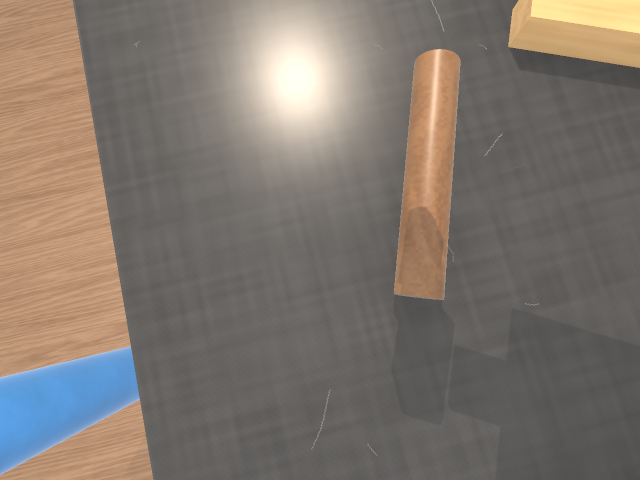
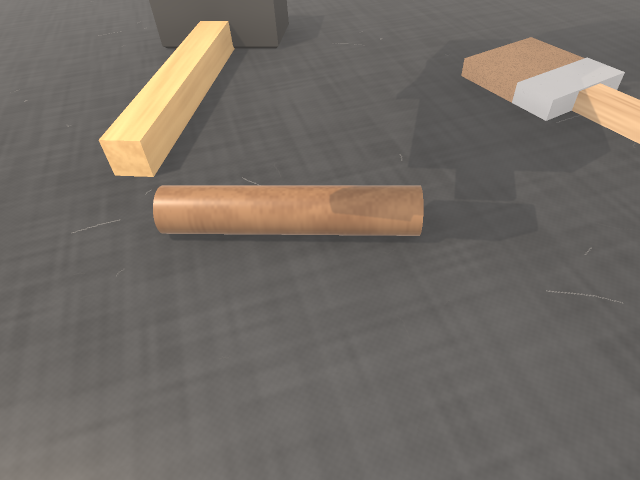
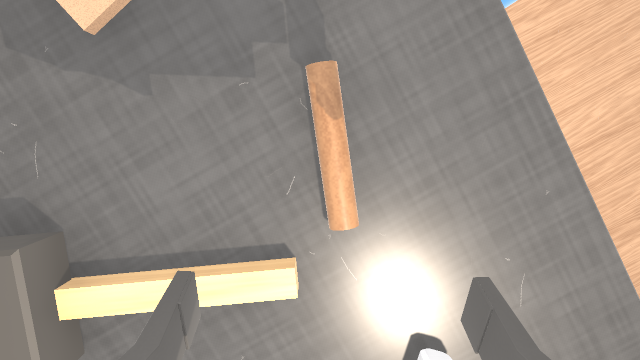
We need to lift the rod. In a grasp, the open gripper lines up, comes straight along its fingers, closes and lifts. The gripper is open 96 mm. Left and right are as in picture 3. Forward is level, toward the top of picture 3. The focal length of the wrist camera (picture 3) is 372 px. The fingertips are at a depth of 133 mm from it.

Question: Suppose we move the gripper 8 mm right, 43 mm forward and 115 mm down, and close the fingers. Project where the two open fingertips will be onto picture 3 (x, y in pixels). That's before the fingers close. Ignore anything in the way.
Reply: (260, 153) and (408, 158)

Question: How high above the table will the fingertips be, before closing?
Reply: 29 mm

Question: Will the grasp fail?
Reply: Yes

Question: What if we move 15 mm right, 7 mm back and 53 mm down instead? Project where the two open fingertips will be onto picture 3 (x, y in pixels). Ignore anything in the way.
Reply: (261, 262) and (451, 266)

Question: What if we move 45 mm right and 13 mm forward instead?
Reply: (325, 256) and (591, 262)

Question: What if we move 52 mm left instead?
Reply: (49, 295) and (323, 300)

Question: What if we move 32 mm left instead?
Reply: (105, 295) and (377, 300)
